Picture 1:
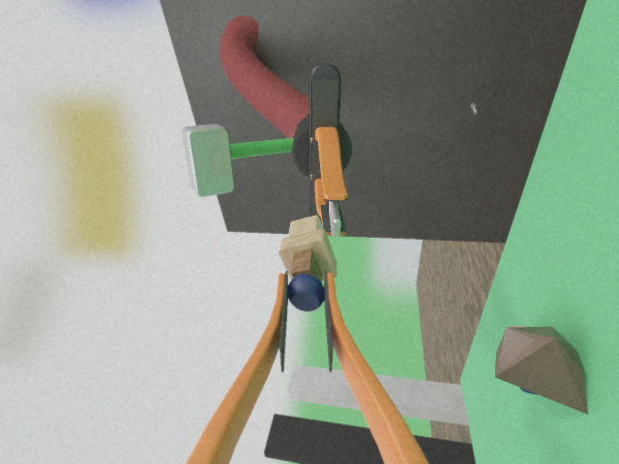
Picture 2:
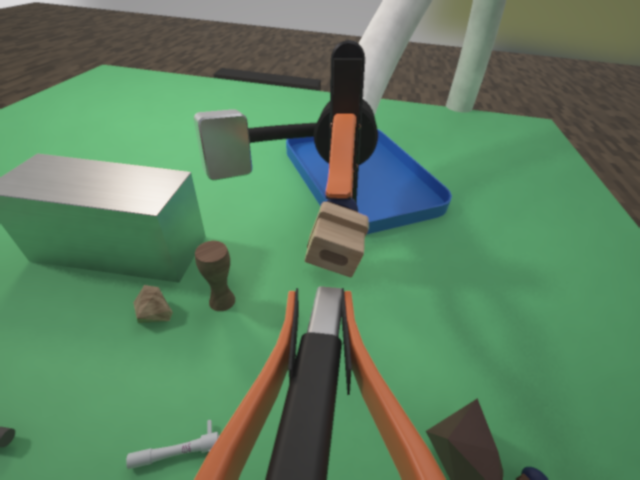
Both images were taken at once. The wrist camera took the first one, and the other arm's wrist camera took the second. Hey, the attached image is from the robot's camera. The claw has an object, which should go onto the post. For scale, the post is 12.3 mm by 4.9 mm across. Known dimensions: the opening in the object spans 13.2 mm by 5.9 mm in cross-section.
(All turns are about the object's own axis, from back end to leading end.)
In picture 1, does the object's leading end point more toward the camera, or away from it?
away

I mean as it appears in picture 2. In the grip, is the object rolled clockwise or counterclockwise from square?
clockwise

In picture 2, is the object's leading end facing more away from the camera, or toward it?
toward

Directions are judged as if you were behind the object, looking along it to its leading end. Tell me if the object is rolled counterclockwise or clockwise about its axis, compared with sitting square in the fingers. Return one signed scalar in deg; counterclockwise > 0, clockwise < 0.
18.4

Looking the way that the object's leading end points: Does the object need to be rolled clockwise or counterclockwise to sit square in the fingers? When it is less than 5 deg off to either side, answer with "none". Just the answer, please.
clockwise

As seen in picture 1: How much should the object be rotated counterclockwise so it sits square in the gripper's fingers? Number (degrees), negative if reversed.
-18.4
